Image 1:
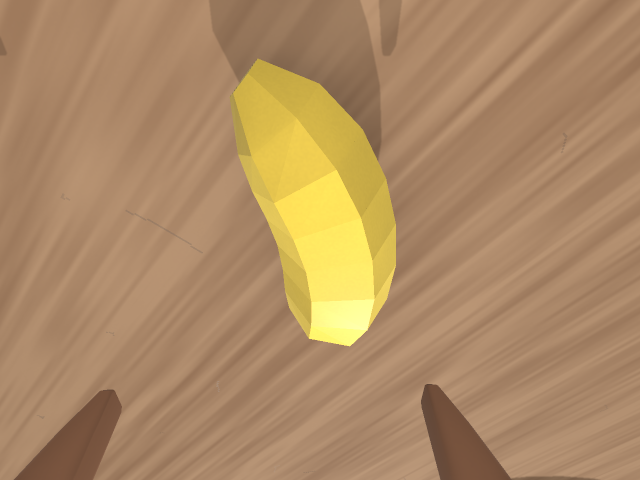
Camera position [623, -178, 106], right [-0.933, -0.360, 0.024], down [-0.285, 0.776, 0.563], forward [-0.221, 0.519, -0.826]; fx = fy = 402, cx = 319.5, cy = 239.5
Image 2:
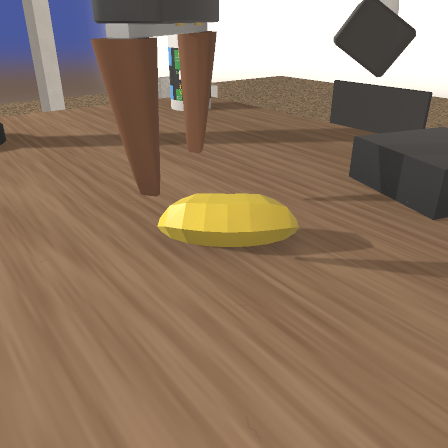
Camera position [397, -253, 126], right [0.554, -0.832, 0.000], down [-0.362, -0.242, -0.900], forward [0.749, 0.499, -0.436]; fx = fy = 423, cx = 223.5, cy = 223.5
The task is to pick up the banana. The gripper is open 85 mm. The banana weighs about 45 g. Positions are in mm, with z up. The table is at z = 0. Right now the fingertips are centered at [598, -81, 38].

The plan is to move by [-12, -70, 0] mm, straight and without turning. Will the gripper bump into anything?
No.

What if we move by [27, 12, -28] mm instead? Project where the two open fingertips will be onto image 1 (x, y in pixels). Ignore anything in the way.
[62, 329] and [315, 326]
